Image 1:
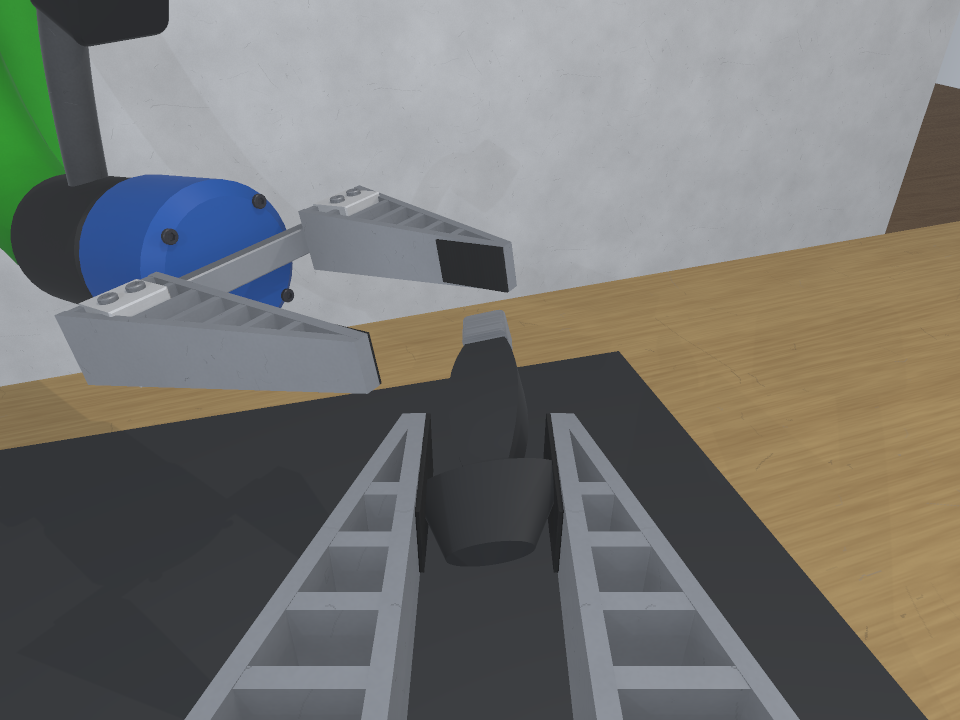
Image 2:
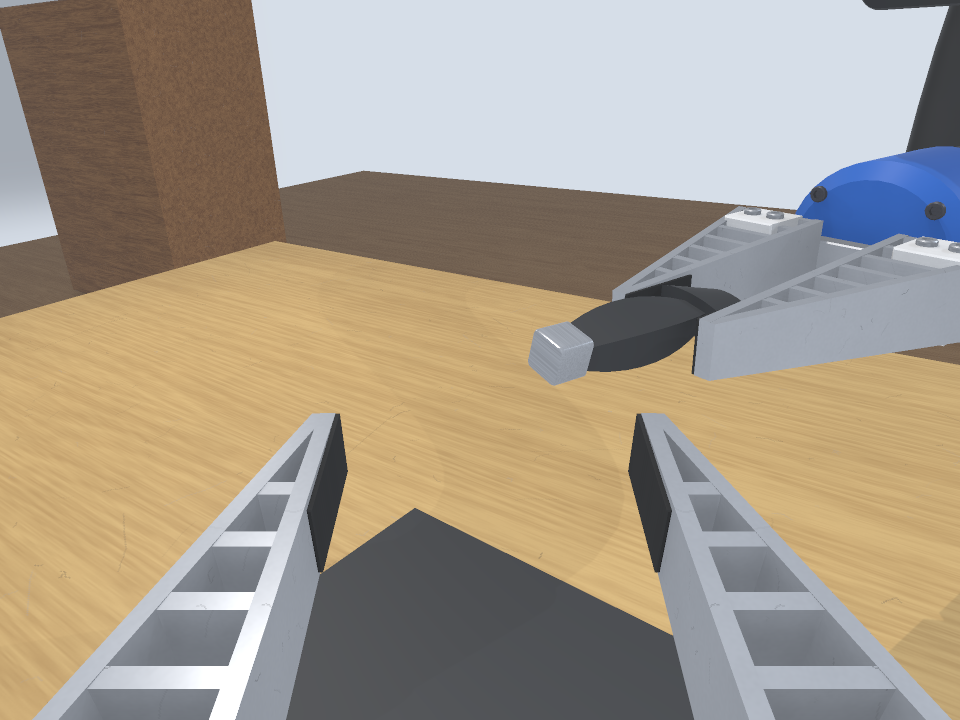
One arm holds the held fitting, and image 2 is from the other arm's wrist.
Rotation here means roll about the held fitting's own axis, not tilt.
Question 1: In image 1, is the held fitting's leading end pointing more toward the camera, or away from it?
away

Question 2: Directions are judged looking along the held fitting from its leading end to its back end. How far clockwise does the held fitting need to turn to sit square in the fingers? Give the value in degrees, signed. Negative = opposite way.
-14
